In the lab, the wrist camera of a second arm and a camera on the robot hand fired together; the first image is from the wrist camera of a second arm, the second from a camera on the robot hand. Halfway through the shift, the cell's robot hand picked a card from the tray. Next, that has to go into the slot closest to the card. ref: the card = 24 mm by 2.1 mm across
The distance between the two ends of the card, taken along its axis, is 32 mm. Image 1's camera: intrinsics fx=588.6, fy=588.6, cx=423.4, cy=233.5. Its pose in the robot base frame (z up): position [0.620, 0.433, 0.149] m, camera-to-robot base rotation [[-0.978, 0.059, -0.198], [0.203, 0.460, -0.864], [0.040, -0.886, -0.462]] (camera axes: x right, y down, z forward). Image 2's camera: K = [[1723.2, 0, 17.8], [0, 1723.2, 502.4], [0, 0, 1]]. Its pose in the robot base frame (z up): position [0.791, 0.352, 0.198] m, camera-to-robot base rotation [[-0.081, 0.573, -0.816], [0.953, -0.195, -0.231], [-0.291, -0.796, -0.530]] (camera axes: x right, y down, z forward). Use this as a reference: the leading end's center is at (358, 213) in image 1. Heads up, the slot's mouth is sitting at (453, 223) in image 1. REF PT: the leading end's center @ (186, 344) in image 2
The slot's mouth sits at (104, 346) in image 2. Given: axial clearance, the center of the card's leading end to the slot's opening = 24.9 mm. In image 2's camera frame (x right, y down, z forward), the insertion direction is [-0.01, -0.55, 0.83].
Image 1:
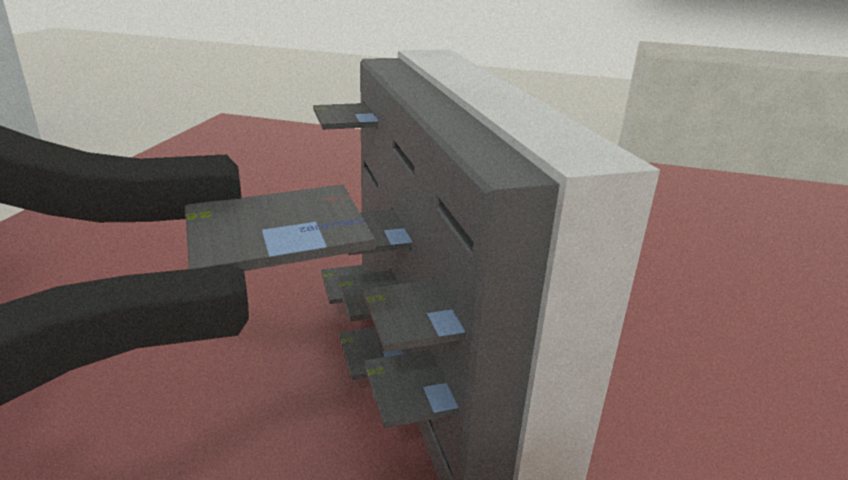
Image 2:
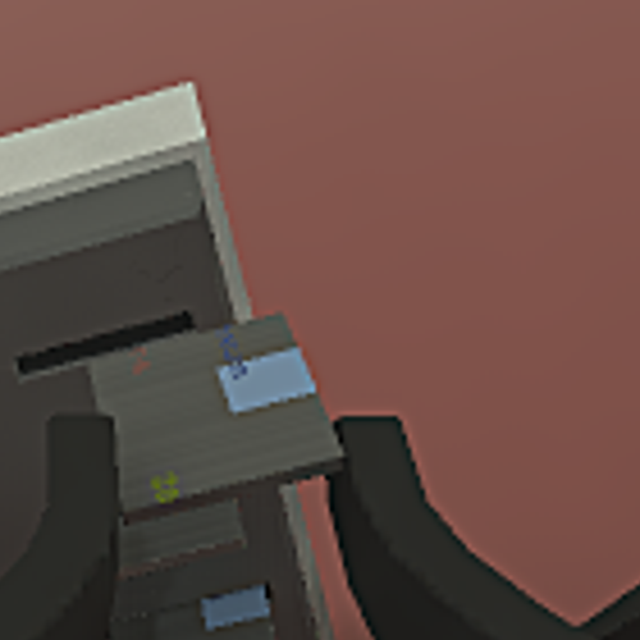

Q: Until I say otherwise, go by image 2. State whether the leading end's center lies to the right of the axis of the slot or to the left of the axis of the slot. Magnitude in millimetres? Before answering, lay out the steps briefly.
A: Leading end at (186, 344), slot at (104, 346)
Gap along the axis ≈ 24.9 mm
Pushed straight in, it lands at (169, 254)
Its miss has a component of 77.1 px right
Scale that way ≈ 7.46 px/mm
Offset = 77.1 / 7.46 = 10.3 mm
=> Right, 10.3 mm

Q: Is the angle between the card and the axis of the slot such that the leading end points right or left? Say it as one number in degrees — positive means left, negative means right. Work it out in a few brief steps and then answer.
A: Leading end at (186, 344)
30 mm back along its center line: (230, 480)
If it were straight, that would be at (210, 479)
The difference has a component of 19.6 px right
At about 9.51 px/mm, that's 19.6 / 9.51 = 2.1 mm
Its tail end leans asin(2.1 / 30) = 4° that way, so its leading end points left
=> 4

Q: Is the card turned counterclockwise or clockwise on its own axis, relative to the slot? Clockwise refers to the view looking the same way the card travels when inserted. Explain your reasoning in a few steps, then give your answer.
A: Across its leading end, its midline runs from (89, 369) to (283, 318)
Matched to the slot, that would run from (90, 373) to (282, 314)
So it's rolled about 3° clockwise
=> Clockwise

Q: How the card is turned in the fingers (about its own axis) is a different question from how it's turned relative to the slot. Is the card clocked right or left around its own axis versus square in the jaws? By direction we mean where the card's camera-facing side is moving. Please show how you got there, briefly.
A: Across its leading end, its midline runs from (89, 369) to (283, 318)
Square in the fingers, that would run from (86, 348) to (284, 340)
So it's rolled about 14° left
=> Left

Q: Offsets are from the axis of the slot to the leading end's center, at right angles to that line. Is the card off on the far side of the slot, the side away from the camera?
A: No

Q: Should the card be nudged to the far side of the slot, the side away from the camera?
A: Yes
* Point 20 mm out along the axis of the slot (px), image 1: (369, 232)
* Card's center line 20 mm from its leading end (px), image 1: (255, 229)
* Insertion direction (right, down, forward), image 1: [0.96, -0.10, 0.28]
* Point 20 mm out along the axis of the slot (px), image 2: (112, 421)
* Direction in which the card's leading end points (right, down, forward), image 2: [-0.08, -0.56, 0.83]
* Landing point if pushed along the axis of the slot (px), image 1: (475, 203)
